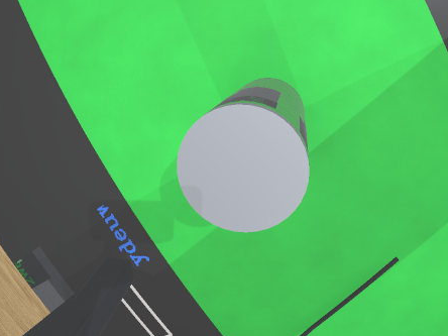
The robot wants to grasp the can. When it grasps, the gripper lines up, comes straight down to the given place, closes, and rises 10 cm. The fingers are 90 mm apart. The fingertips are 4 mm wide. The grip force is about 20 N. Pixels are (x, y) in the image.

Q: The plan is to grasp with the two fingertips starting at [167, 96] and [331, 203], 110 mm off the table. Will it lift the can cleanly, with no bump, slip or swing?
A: Yes
